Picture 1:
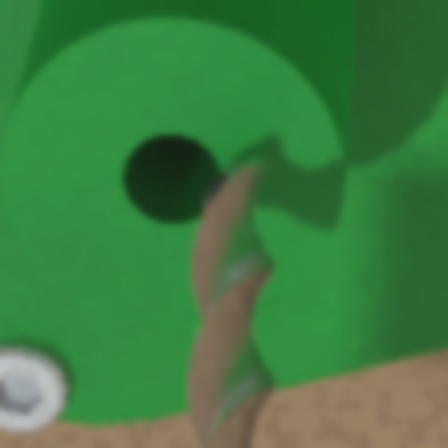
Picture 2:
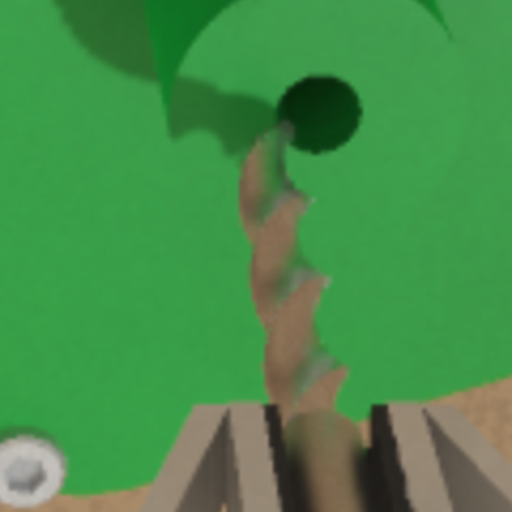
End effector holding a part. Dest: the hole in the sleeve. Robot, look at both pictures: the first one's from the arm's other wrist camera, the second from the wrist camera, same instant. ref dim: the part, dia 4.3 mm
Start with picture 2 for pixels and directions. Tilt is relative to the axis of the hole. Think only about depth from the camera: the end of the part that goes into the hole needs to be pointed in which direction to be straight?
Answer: Toward the camera
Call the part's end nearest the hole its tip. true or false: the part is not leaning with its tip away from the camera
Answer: false
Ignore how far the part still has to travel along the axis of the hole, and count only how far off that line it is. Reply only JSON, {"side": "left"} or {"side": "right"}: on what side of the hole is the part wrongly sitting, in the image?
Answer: {"side": "left"}
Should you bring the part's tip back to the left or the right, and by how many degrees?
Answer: The left, 2°
